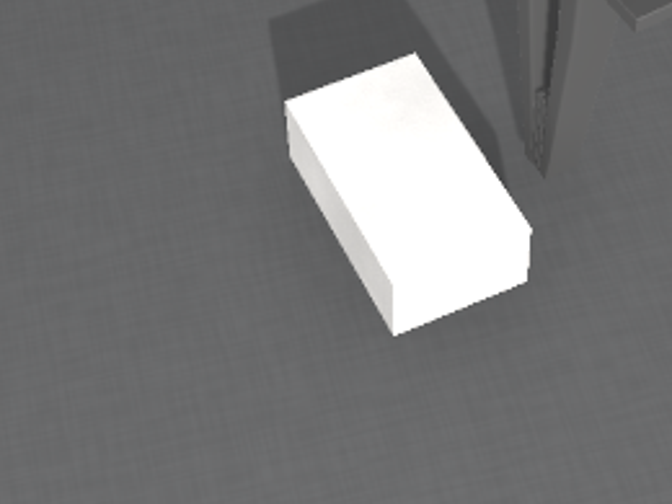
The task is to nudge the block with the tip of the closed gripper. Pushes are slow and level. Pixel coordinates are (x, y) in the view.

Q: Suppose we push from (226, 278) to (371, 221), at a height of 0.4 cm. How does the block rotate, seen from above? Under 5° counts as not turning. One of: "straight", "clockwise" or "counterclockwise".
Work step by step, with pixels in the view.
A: In the view, it goes mostly right.
The center of mass is at (404, 190). Projected to the push's height, it's at (405, 209).
The push's line passes through the center of mass.
Pushing right, through the center of mass, slides it with almost no turn.
Answer: straight
